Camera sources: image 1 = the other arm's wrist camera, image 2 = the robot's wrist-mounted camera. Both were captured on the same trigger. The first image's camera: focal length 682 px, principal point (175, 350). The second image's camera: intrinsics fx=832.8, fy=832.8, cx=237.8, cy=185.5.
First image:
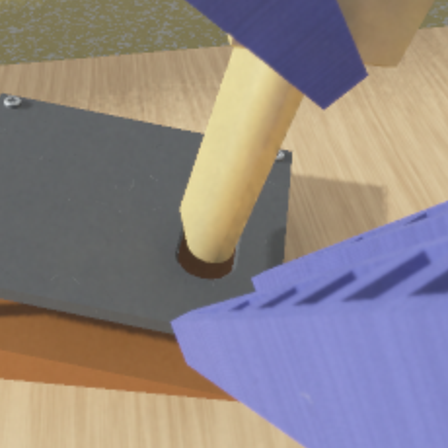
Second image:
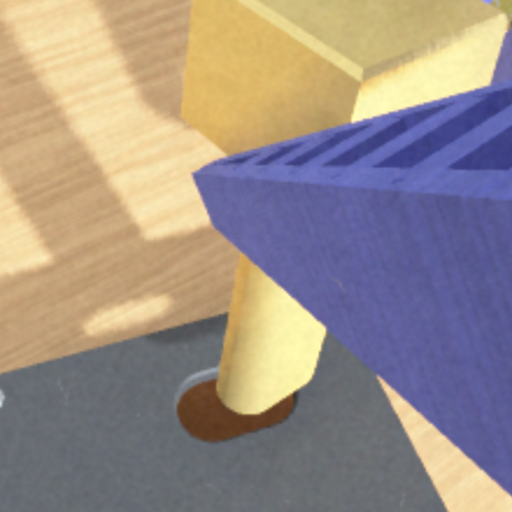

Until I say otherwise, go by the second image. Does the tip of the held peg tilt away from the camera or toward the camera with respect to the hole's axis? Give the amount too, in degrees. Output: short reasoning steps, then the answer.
If it were straight, the held peg would be seen about 30° from end-on
It's seen about 39° from end-on
Its tail end leans 39 - 30 = 9° away from the camera, so its tip points toward the camera
Answer: toward, 9 deg
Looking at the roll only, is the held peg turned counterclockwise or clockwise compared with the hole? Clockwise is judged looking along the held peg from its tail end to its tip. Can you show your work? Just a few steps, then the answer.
Across its tip, its midline runs from (246, 356) to (286, 396)
Matched to the hole, that would run from (254, 353) to (277, 400)
So it's rolled about 19° counterclockwise
Answer: counterclockwise
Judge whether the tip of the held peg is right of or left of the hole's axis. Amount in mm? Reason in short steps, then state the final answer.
Tip at (266, 376), hole at (236, 398)
Gap along the axis ≈ 9.2 mm
Pushed straight in, it lands at (261, 397)
Its miss has a component of 23.8 px right
Scale that way ≈ 4.74 px/mm
Offset = 23.8 / 4.74 = 5.0 mm
Answer: right, 5.0 mm
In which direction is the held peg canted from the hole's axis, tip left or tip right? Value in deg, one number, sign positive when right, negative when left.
-1
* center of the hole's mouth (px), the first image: (208, 244)
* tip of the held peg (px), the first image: (206, 228)
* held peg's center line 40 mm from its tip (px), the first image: (257, 97)
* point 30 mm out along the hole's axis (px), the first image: (229, 149)
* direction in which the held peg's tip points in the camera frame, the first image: [-0.23, 0.55, 0.81]
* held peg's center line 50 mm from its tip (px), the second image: (310, 188)
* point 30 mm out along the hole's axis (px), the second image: (250, 320)
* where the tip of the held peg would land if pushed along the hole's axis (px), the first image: (201, 255)
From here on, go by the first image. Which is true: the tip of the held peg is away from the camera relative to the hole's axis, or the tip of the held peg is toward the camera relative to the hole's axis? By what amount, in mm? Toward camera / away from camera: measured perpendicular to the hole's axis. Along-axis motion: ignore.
toward, 5.0 mm
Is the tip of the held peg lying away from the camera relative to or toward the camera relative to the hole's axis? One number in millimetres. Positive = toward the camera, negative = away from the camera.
5.0
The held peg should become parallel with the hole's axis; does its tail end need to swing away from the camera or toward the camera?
away
